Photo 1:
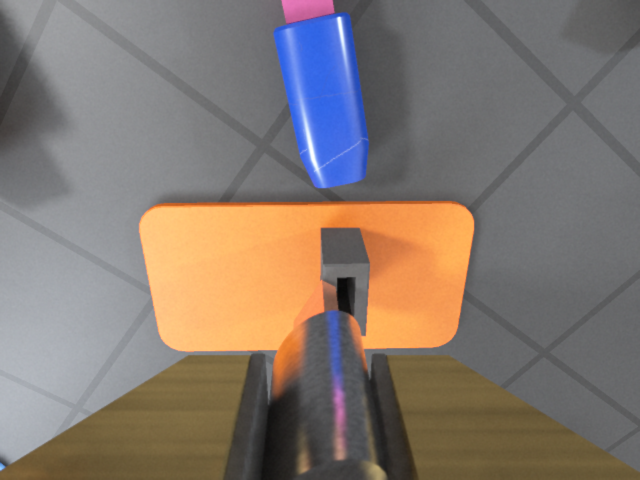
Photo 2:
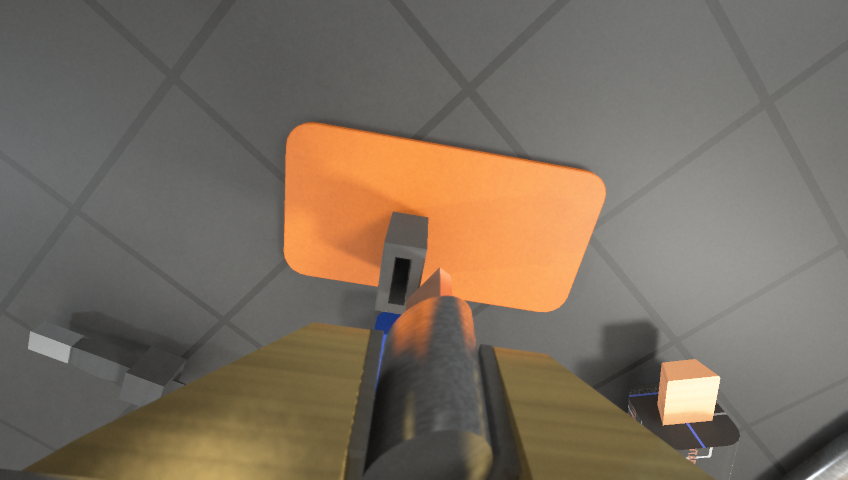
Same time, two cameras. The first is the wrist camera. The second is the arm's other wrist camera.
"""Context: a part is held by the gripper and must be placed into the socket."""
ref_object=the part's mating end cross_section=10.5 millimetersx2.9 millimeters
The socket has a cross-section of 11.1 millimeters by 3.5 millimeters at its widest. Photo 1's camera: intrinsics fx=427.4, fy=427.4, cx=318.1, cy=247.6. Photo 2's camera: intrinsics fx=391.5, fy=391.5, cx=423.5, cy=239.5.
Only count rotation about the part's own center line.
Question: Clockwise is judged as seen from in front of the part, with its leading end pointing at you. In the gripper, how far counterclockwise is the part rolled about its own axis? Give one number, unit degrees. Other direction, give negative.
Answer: 31
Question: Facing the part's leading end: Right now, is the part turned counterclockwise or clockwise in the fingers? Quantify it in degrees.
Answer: Counterclockwise, 31°
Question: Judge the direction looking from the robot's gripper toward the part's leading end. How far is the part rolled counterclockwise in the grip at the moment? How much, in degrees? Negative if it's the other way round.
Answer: -31
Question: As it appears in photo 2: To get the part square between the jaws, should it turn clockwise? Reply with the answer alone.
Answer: No
